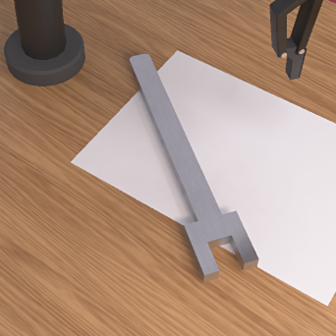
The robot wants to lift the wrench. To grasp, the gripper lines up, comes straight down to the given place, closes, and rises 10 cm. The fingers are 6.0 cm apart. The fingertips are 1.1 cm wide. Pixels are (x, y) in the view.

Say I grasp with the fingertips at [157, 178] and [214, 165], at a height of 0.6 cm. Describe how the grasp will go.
It's held firmly, and lifts cleanly.
